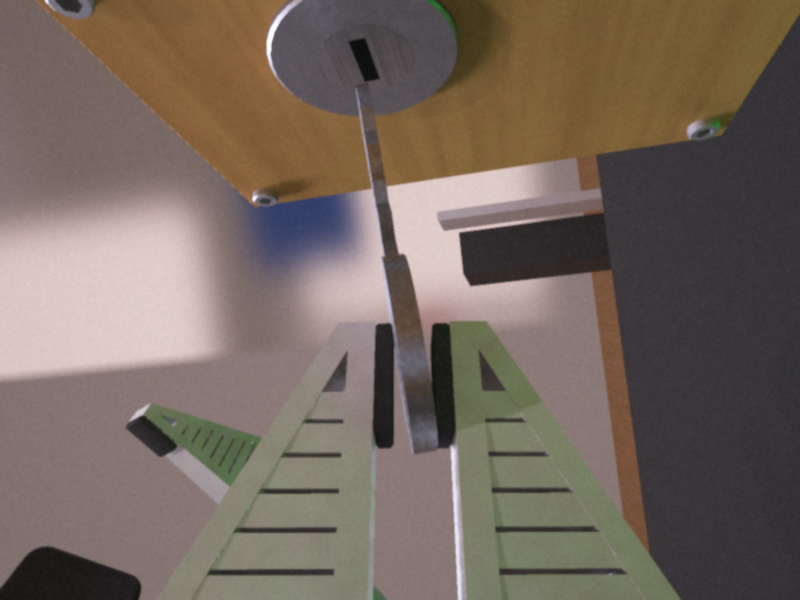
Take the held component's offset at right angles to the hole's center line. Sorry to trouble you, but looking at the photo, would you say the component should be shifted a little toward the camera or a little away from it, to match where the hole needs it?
away

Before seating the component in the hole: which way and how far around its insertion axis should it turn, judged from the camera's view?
counterclockwise 11°

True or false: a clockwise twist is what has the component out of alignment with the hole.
True

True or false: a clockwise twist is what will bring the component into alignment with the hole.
False

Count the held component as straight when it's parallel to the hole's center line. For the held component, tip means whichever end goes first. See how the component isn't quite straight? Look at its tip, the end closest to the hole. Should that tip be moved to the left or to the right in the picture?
Right

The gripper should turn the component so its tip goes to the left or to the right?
So the tip goes to the right.

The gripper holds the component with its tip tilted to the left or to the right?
The tip is tilted to the left.
